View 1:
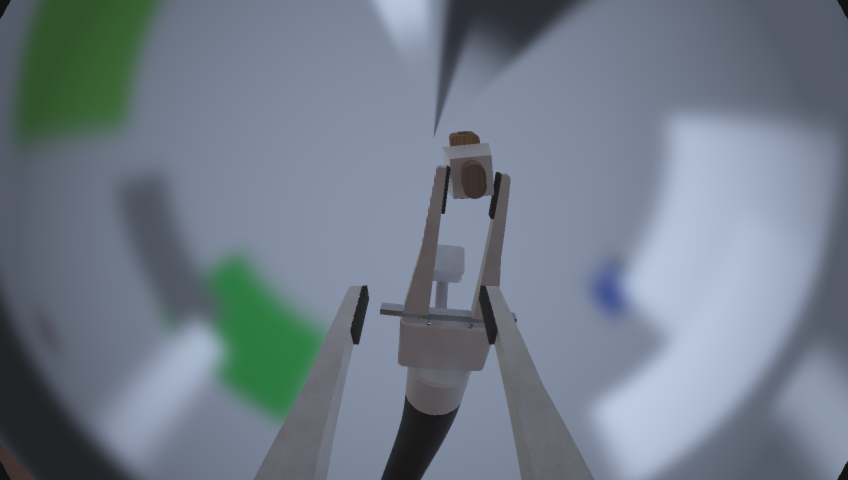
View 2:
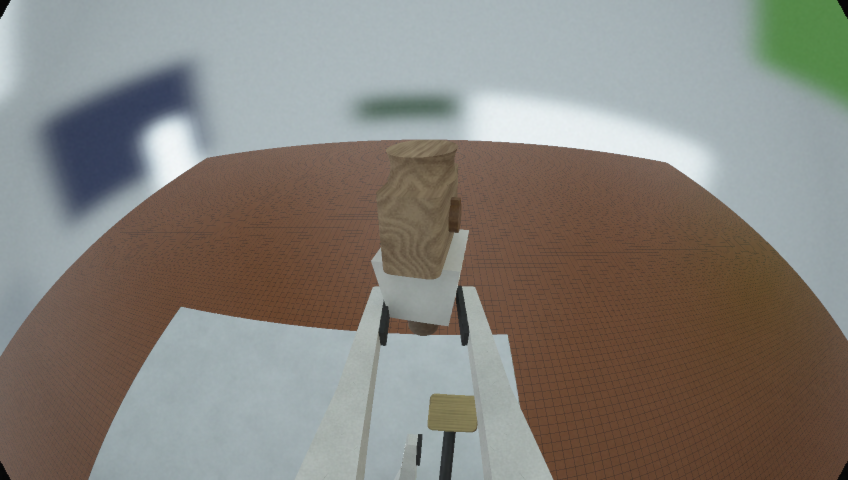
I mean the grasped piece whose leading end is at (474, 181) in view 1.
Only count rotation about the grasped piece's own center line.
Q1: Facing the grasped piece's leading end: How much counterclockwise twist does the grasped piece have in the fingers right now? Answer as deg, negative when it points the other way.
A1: +13
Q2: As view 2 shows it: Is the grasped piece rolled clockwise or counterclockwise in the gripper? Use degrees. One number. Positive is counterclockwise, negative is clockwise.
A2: -13
